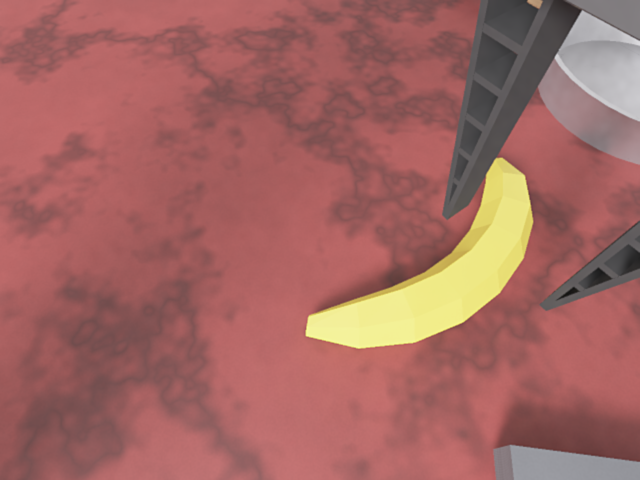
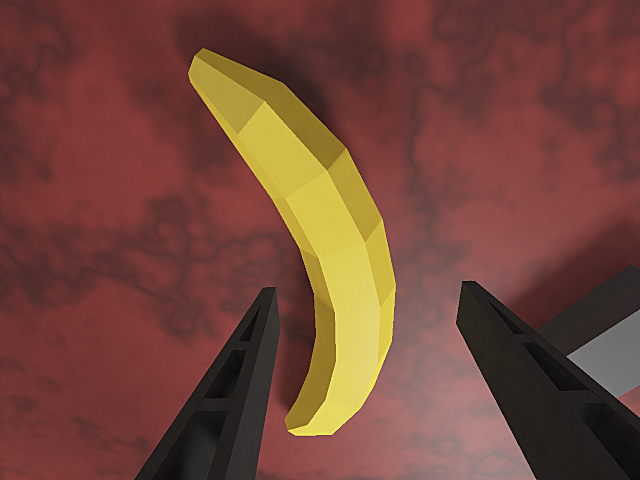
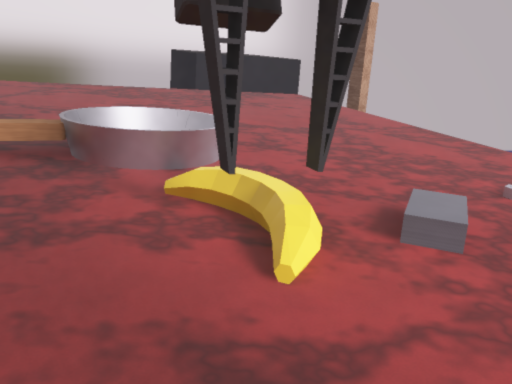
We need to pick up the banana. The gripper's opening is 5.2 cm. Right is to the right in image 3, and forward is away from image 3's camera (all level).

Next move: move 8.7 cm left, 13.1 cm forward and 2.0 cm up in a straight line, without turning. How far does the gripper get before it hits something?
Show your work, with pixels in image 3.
Path of the gripper's tip: [272, 170] to [161, 103]
Height above the table: 3.0 cm to 4.9 cm
Nothing is in the way.
Answer: All the way
